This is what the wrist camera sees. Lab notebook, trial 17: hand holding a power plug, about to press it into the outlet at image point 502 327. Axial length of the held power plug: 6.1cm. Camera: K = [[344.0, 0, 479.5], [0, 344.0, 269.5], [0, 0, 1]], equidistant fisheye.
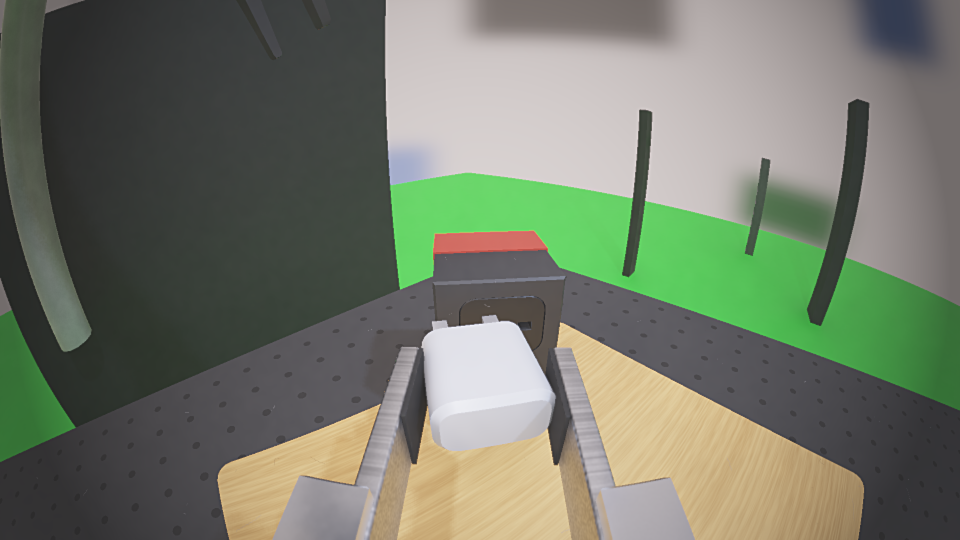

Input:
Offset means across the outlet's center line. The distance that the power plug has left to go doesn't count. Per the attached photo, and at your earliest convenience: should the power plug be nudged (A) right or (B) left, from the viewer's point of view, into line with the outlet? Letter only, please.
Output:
A
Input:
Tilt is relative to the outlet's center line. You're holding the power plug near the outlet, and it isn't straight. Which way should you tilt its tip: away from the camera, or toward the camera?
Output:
away
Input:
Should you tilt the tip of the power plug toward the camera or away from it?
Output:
away
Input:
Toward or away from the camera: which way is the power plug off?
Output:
Toward the camera
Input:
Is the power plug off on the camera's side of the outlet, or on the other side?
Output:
the camera's side
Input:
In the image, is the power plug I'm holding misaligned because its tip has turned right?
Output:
No
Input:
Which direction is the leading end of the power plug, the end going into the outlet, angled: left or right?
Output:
left
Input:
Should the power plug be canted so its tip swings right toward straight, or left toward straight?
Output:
Right
